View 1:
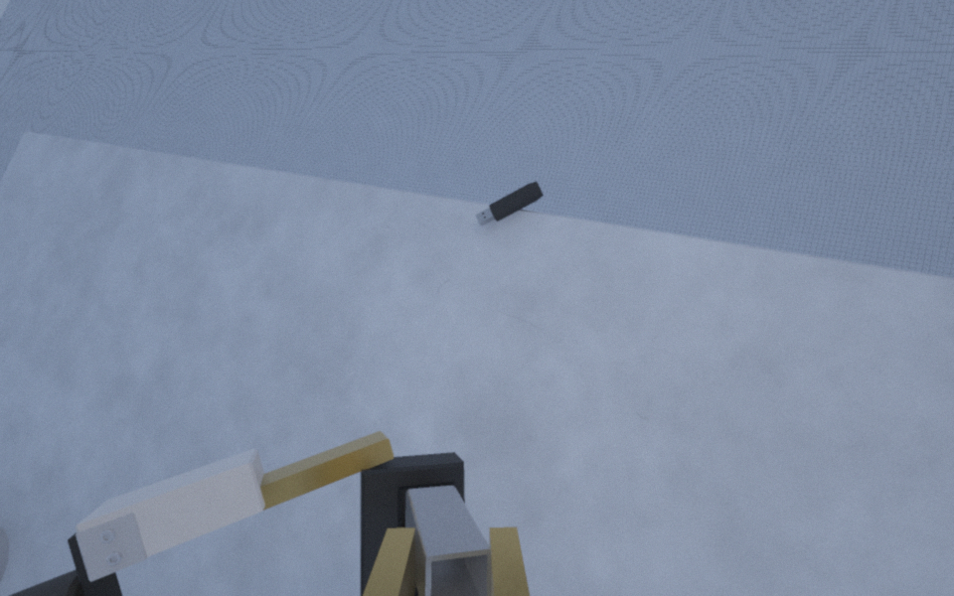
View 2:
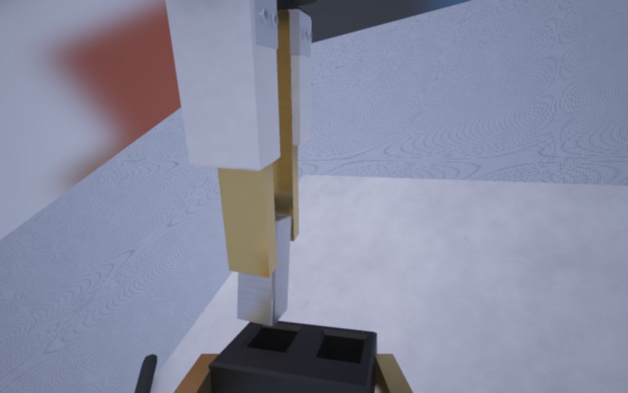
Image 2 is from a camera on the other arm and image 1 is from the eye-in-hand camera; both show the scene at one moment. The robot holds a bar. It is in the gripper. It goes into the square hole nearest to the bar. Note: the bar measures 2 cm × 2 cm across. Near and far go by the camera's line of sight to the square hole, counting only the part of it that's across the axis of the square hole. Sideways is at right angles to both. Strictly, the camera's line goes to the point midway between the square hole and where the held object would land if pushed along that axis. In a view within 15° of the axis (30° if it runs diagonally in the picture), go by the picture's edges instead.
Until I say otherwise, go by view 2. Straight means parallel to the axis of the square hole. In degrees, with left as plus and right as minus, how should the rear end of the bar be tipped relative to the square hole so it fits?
+4°
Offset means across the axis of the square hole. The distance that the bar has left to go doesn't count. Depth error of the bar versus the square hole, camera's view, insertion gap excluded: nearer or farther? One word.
farther
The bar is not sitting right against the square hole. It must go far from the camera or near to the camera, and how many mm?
Near to the camera, by 2 mm.
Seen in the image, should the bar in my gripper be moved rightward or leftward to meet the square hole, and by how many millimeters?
Rightward, 4 mm
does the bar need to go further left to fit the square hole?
no
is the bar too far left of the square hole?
yes
